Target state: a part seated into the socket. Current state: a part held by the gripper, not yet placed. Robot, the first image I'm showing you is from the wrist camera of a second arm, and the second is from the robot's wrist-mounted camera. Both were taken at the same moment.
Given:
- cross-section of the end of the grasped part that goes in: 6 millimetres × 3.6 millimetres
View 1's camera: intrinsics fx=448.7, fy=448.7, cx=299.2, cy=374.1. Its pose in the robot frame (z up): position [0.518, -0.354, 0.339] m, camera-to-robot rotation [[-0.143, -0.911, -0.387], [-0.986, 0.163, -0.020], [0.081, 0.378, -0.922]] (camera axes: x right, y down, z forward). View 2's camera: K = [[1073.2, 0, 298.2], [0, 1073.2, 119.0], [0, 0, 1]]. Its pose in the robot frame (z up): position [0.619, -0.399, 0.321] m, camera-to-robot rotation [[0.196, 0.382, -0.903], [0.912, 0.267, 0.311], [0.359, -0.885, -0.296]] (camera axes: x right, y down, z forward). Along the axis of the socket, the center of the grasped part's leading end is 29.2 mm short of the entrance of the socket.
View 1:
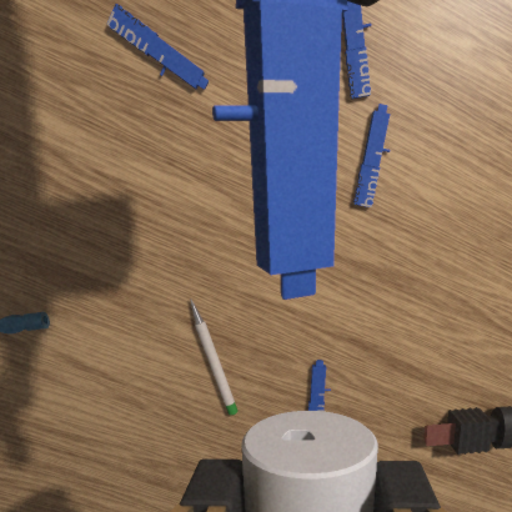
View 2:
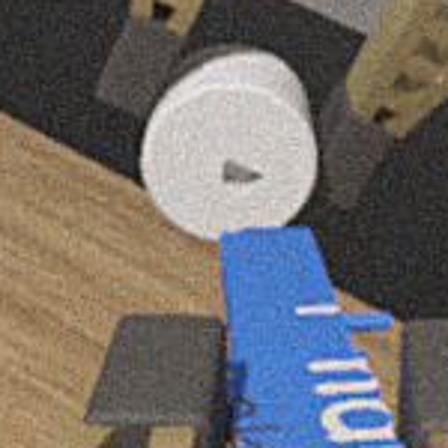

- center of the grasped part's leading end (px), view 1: (295, 294)
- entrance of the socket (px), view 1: (298, 434)
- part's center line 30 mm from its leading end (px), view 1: (292, 77)
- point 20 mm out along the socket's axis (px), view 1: (298, 338)
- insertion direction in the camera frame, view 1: [0.00, 0.94, 0.35]
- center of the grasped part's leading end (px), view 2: (261, 239)
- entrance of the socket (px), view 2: (239, 178)
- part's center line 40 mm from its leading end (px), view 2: (299, 392)
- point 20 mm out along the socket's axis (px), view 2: (239, 240)
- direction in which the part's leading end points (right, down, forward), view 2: [-0.12, -0.24, 0.96]
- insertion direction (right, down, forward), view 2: [-0.05, -0.37, 0.93]
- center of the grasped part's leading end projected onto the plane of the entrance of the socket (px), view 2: (258, 148)
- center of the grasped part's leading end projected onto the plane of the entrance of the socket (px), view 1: (296, 449)
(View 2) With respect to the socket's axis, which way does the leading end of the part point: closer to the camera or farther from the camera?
farther
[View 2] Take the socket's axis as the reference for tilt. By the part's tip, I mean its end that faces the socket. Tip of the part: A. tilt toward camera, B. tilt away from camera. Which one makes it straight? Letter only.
A
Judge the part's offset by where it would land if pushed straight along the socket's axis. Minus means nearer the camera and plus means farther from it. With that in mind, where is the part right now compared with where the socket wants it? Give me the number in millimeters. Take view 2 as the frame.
-5.0 mm
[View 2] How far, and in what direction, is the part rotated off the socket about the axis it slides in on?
27 degrees counterclockwise
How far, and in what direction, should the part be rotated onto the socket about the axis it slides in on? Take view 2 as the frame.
27 degrees clockwise
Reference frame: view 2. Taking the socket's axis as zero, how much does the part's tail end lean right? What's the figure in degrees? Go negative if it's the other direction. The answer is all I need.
+4
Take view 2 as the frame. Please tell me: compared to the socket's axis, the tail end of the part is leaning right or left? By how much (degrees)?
right, 4 degrees
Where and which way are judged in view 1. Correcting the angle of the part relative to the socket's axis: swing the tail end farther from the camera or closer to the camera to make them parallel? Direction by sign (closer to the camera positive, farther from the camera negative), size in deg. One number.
-9
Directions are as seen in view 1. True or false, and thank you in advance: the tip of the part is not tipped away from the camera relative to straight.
False
